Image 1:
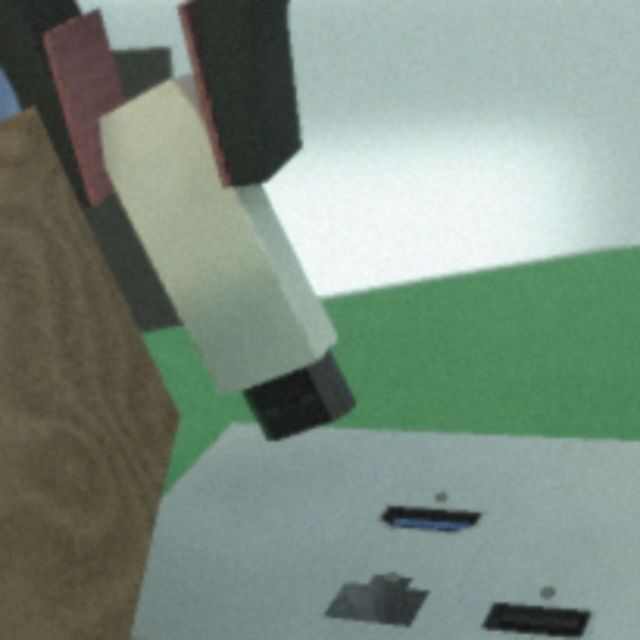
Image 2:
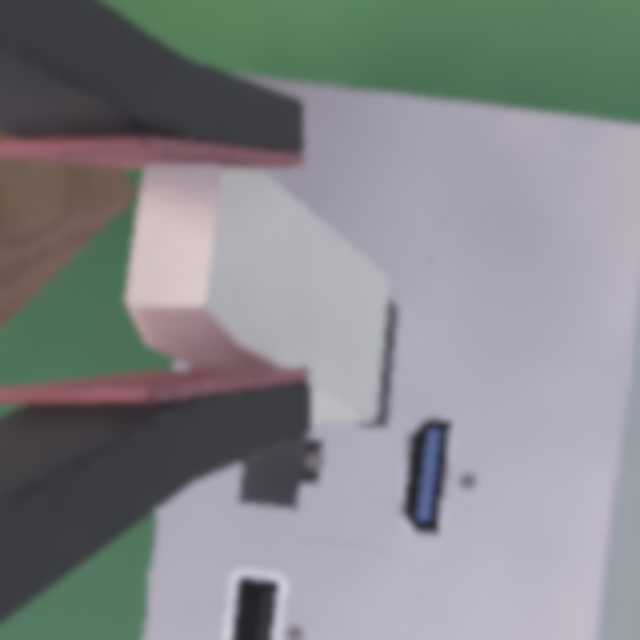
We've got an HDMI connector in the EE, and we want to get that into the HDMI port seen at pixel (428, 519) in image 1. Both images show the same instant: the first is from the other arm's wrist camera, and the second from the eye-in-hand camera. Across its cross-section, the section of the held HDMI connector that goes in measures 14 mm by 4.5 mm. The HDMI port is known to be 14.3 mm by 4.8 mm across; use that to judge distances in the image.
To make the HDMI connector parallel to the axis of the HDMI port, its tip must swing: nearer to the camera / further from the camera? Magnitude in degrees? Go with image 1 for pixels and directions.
further, 13 degrees

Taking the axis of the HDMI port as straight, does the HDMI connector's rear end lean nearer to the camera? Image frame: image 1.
no

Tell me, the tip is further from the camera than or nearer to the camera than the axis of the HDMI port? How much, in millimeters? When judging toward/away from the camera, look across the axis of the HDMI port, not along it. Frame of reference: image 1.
further, 6.5 mm

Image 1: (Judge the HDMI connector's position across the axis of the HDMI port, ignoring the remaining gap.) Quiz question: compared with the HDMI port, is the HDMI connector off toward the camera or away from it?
Away from it

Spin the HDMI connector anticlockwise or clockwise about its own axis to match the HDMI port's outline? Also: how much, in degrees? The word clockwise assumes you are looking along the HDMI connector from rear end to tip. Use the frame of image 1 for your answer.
clockwise, 8 degrees

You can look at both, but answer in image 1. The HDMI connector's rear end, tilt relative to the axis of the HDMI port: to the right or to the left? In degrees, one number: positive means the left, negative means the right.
13

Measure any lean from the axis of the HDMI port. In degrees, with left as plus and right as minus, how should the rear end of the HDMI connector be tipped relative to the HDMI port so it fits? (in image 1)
-13°
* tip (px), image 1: (309, 426)
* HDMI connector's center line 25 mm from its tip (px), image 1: (227, 264)
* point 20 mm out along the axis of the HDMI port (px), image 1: (402, 395)
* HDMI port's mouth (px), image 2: (426, 475)
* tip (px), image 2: (373, 367)
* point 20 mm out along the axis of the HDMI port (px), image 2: (348, 500)
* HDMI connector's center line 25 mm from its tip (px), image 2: (288, 310)
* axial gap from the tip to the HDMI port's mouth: 15.3 mm
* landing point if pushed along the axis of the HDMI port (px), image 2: (430, 357)
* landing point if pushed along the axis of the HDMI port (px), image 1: (333, 516)

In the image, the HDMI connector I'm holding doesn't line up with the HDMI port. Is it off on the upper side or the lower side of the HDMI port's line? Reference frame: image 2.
upper

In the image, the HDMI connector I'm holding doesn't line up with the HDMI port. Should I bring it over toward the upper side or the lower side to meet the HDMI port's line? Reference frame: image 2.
lower

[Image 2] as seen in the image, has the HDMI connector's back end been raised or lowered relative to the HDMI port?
it's been raised.

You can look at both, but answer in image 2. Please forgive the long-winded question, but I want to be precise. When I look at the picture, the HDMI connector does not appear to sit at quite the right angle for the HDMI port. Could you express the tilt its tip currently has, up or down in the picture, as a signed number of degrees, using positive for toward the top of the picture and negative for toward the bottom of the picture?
-15°

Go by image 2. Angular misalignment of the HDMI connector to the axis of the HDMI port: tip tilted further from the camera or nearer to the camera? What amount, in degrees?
further, 10 degrees
